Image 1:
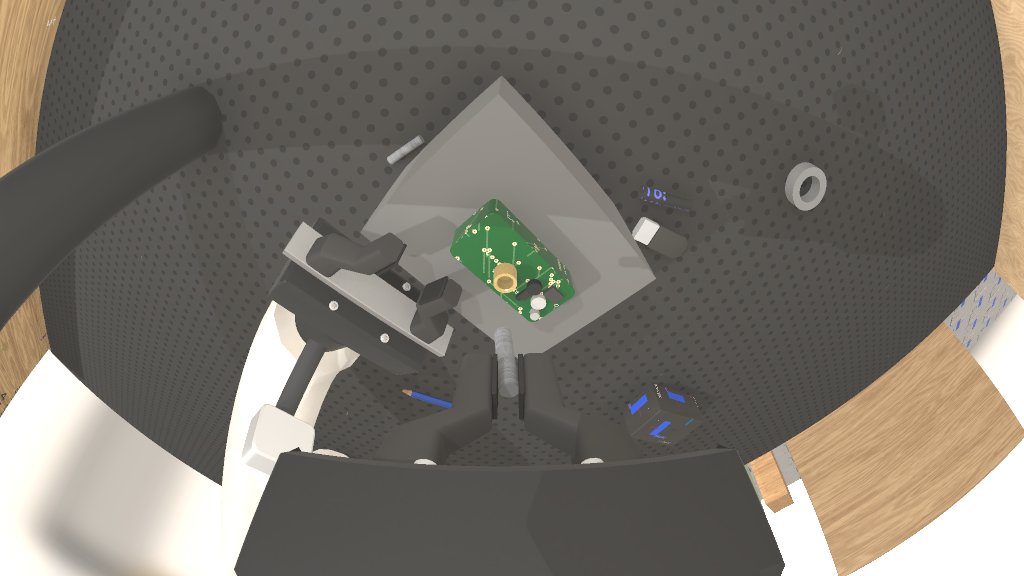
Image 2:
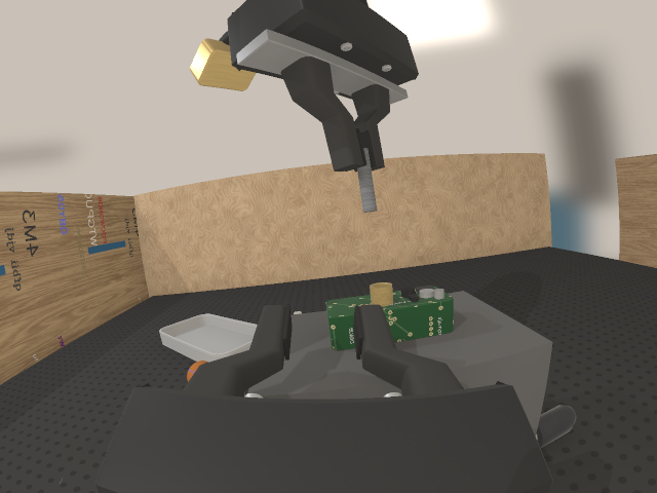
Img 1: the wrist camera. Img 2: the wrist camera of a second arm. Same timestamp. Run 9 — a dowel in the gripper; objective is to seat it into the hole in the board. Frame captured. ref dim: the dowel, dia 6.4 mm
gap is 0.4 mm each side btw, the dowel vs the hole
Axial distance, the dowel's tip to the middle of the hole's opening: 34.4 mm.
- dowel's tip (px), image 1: [502, 334]
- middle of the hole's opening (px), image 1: [505, 283]
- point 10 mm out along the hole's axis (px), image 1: [505, 297]
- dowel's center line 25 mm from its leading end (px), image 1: [508, 381]
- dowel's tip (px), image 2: [370, 211]
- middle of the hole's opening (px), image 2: [380, 285]
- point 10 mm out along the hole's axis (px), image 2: [379, 264]
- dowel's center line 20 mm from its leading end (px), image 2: [364, 168]
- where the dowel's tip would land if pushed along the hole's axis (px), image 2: [377, 285]
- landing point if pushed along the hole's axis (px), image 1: [503, 280]
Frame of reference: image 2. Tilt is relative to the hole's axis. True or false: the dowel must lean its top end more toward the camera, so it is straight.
True
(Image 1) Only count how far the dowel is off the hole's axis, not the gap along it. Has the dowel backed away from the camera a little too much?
No
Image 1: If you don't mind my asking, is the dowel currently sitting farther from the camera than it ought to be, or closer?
closer
